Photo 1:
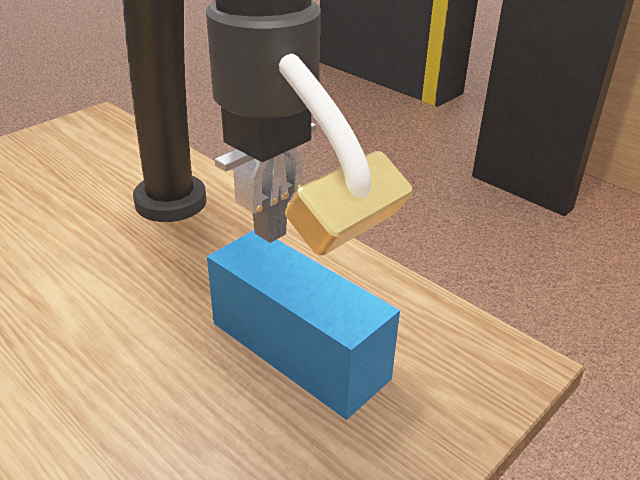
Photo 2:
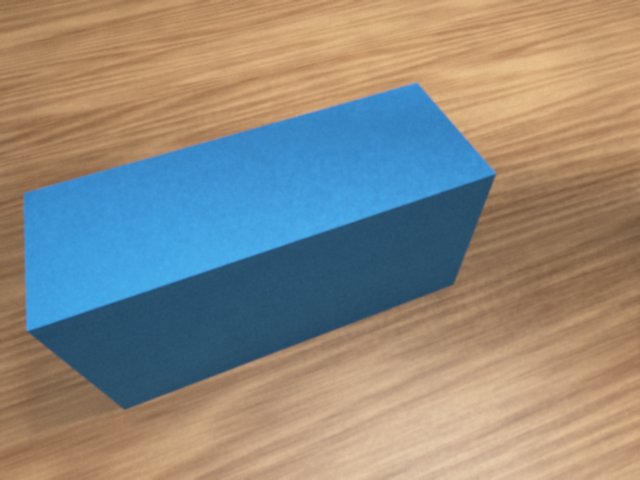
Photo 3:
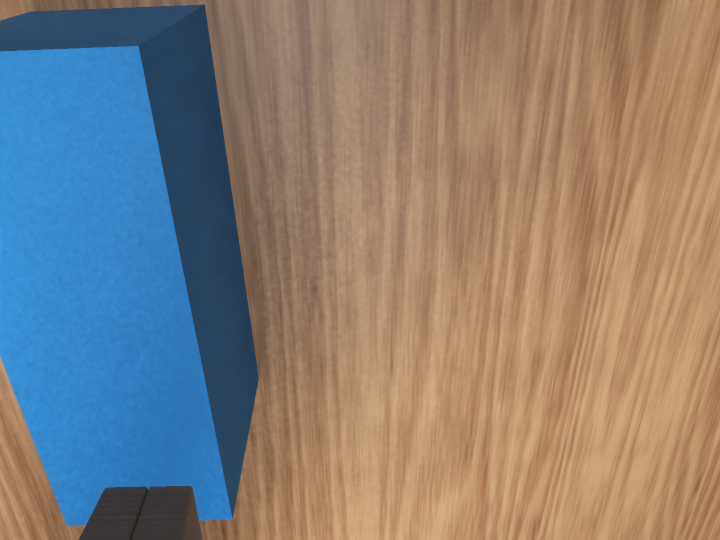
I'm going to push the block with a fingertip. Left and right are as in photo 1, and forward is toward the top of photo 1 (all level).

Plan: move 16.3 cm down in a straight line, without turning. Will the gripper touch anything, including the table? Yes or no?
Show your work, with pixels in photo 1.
Path of the gripper's tip: [270, 233] to [275, 379]
Height above the table: 16.5 cm to 0.1 cm
After 8.5 cm, a finger hits the block at [274, 300].
Answer: Yes
